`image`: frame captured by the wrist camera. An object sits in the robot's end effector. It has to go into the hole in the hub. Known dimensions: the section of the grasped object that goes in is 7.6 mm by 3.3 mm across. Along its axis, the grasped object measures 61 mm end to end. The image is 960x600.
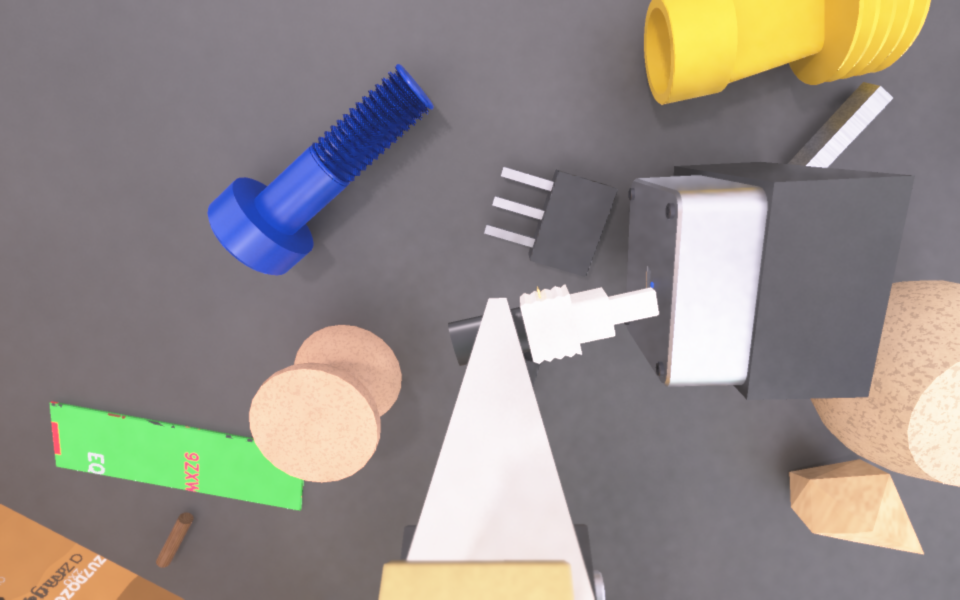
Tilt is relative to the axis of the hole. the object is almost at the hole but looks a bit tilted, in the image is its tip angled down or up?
its tip is angled up.

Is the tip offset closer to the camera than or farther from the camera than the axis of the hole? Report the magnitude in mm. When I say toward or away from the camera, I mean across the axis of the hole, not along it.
closer, 18.4 mm

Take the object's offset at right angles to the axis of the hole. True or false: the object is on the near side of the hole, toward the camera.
True

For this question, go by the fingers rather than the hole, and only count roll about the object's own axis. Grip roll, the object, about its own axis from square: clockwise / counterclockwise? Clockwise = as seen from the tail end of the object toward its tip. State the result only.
counterclockwise

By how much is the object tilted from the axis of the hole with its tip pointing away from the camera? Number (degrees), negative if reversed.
-3.4

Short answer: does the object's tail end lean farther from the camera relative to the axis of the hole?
yes

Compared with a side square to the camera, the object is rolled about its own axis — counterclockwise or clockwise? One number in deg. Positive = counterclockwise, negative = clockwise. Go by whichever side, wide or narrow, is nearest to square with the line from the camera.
-20.2
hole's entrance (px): [648, 280]
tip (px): [655, 301]
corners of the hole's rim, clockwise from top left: [647, 266], [650, 269], [649, 295], [645, 291]
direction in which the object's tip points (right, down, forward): [0.97, -0.22, -0.12]
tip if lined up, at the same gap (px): [638, 281]
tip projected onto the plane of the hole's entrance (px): [666, 300]
